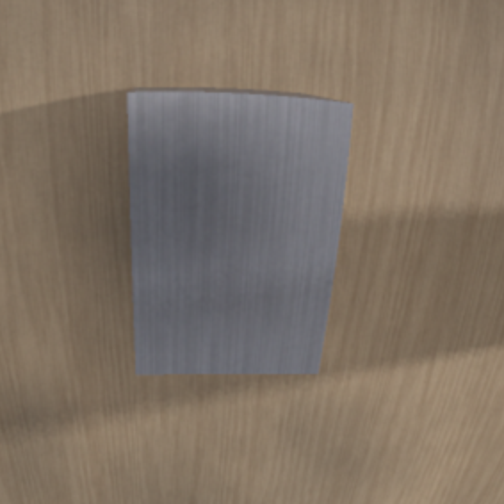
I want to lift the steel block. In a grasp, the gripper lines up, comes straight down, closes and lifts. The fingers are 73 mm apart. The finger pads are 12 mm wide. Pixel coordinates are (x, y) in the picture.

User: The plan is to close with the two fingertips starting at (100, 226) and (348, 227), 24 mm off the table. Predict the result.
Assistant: It's held firmly, and lifts cleanly.
